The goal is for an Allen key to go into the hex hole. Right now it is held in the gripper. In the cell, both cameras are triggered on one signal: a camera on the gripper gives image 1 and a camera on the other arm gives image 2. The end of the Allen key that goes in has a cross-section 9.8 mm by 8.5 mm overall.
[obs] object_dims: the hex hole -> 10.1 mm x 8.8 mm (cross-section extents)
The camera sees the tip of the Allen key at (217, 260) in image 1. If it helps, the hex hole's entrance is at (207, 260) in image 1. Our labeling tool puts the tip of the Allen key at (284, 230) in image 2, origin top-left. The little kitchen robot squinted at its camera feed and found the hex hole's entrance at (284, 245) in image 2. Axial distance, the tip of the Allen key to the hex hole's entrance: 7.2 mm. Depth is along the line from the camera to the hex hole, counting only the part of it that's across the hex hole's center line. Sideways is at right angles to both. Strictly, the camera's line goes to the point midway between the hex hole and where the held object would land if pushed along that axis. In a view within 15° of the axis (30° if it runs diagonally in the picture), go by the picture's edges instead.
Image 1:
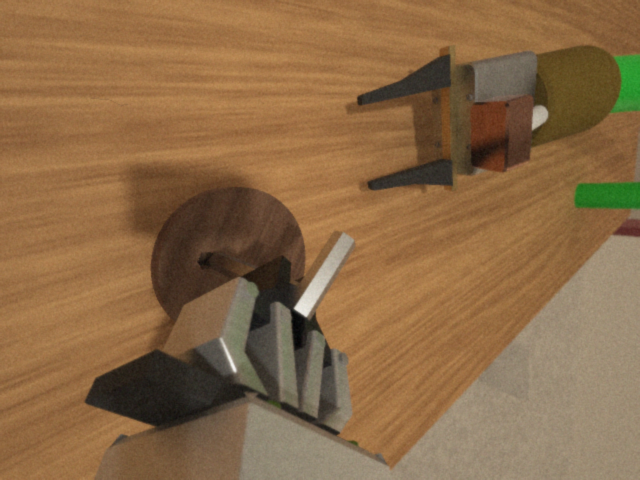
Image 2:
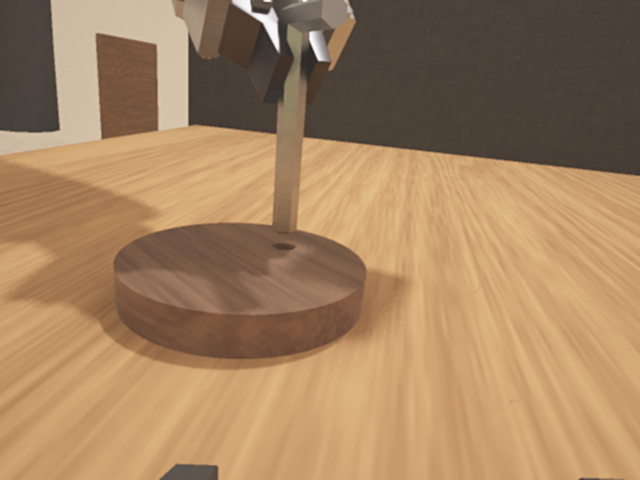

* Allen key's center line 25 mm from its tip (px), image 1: (238, 270)
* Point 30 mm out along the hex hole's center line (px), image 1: (231, 271)
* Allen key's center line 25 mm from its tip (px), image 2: (288, 167)
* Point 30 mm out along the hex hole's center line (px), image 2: (289, 172)
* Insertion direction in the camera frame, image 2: [-0.09, 0.94, 0.32]
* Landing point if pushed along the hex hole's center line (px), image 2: (283, 248)
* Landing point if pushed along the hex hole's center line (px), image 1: (211, 258)

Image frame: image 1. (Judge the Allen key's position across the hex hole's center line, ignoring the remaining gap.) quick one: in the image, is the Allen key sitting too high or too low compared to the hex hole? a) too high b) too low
a

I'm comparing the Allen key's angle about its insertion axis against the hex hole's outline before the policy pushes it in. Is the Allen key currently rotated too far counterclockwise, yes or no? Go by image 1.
No.

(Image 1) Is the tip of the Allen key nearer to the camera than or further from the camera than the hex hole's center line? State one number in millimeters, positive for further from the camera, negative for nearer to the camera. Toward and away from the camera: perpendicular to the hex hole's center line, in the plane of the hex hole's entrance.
2

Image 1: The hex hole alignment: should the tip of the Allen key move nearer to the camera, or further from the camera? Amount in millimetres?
2 mm nearer

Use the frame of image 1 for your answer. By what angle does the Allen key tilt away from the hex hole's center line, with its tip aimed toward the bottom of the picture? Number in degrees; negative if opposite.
-1
